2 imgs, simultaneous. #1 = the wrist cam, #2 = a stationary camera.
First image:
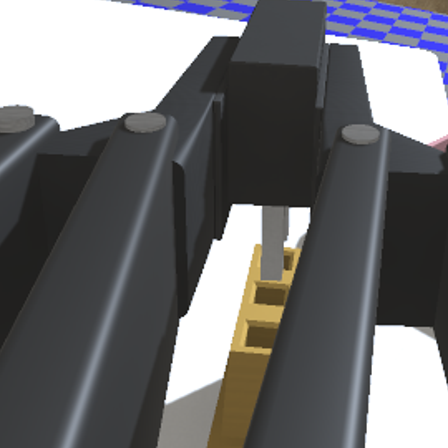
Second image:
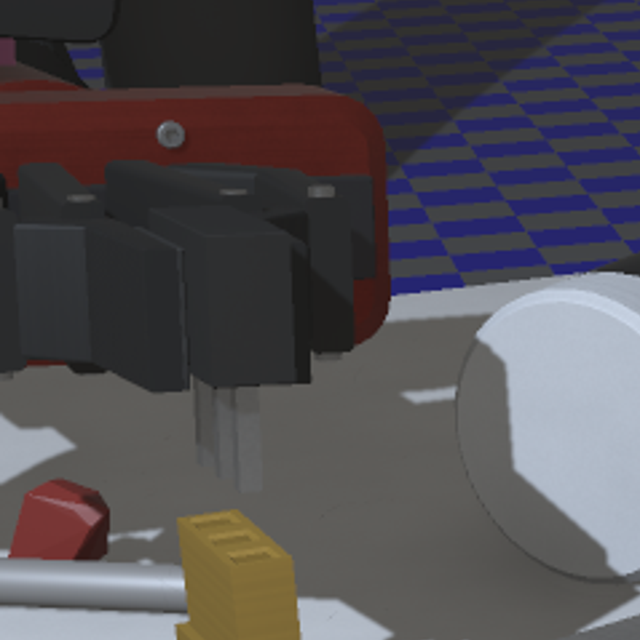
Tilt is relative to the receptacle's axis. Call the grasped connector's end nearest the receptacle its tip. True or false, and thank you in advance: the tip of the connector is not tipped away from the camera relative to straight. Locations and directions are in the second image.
True
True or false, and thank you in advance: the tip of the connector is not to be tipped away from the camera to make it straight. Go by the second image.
False
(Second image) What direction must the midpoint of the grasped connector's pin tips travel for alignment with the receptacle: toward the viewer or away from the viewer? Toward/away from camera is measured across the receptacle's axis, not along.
away
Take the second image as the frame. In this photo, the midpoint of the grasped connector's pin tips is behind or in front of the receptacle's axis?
in front
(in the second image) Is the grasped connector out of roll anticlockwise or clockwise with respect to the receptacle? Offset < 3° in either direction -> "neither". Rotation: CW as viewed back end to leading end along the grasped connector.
neither
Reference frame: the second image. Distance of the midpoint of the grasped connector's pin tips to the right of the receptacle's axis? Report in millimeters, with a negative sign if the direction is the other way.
+0.5
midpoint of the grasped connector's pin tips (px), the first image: [278, 235]
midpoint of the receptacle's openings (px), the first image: [269, 293]
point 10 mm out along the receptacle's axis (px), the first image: [275, 249]
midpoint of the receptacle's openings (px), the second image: [233, 537]
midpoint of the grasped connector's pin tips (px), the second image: [229, 476]
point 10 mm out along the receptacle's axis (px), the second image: [226, 478]
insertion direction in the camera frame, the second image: [0.02, 0.95, 0.32]
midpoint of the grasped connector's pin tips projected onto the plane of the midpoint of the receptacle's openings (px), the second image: [237, 542]
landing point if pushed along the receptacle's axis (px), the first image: [272, 284]
